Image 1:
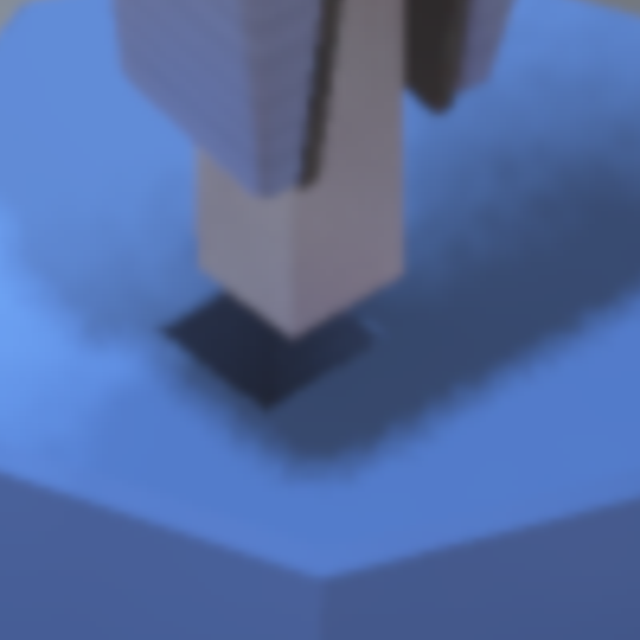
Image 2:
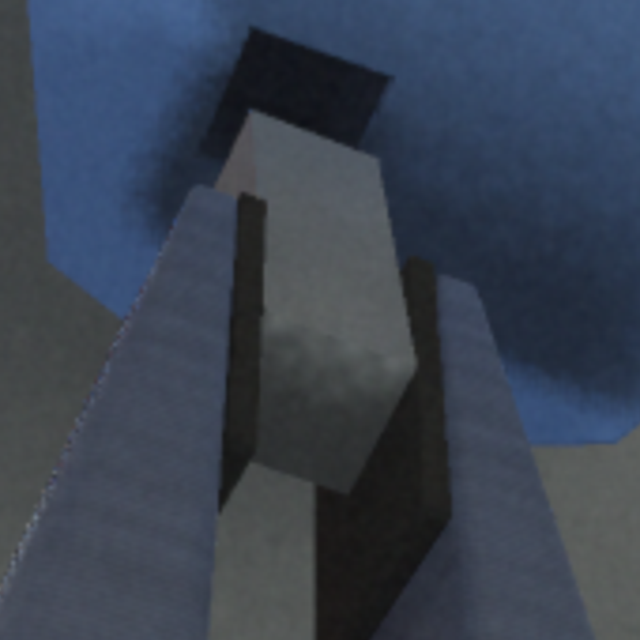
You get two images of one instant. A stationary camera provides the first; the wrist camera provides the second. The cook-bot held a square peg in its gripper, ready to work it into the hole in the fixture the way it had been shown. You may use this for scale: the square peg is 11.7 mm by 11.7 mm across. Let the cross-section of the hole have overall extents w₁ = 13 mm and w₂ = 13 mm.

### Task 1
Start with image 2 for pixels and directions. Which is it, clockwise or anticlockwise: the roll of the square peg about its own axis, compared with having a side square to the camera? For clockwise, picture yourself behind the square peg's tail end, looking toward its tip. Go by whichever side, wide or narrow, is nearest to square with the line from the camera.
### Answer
Clockwise
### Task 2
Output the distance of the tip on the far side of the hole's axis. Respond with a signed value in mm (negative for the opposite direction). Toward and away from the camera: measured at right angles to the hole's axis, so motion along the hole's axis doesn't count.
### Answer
3
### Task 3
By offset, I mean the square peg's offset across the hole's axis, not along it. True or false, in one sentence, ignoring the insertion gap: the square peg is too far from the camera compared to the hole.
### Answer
True, it is too far from the camera.
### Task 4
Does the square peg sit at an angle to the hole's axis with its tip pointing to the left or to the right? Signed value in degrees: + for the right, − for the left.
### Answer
-1
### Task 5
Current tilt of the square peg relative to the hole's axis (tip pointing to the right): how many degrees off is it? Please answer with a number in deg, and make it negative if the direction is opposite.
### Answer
-1
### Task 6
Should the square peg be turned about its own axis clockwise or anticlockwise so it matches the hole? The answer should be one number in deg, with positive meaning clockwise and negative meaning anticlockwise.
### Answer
-2
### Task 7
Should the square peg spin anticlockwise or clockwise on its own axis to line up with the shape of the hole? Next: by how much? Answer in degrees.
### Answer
Anticlockwise, 2°
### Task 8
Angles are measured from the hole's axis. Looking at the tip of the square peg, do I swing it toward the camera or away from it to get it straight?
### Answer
Toward
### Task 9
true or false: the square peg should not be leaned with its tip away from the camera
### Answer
true
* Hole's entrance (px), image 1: (270, 331)
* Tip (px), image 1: (300, 270)
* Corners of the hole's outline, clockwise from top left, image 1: (158, 327), (275, 257), (383, 335), (266, 408)
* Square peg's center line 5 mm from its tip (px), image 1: (299, 222)
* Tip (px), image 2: (286, 191)
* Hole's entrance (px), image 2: (293, 116)
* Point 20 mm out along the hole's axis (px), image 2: (302, 227)
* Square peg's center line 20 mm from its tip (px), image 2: (297, 305)
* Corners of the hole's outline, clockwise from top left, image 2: (252, 29), (390, 78), (333, 200), (198, 154)
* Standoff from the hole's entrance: 8 mm
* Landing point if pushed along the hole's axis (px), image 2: (283, 146)
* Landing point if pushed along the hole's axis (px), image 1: (298, 348)
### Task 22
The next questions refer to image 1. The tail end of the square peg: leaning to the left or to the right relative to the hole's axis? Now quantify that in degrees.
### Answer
Left, 2°
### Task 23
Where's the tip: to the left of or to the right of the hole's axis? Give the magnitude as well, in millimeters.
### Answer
Right, 2 mm
